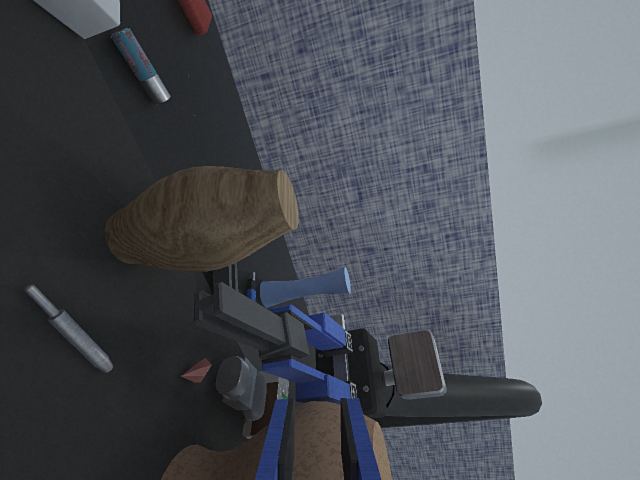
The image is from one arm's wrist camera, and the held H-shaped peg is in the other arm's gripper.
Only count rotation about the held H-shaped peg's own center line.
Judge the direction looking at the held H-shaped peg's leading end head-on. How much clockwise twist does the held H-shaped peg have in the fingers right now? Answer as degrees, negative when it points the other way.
-10

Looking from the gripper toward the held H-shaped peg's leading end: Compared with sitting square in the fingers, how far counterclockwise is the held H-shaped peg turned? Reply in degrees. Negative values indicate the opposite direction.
-10

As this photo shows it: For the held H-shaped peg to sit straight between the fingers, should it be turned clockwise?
yes

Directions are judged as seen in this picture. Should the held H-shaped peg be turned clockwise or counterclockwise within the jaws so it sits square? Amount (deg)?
10° clockwise

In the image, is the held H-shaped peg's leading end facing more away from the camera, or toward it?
toward
